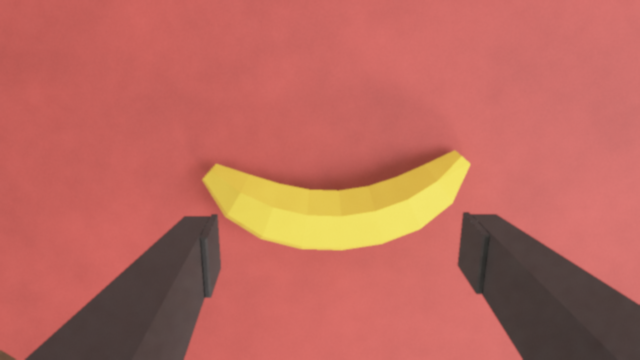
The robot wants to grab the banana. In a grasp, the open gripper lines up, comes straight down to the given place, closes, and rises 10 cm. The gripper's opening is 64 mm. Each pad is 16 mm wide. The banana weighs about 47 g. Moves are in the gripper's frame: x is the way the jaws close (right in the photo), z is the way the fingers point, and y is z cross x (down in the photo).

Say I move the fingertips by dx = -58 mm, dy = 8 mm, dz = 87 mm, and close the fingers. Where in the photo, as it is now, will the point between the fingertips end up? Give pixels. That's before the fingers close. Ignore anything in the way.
[192, 175]

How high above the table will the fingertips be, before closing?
9 mm

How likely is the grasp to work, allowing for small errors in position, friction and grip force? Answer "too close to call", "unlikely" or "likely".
unlikely

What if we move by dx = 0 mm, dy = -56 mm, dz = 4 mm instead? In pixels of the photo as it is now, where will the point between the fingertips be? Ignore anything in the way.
[344, 18]

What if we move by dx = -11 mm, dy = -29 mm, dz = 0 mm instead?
[299, 131]

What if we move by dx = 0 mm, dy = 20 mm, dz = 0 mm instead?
[339, 307]

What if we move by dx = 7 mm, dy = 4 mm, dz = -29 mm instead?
[382, 316]
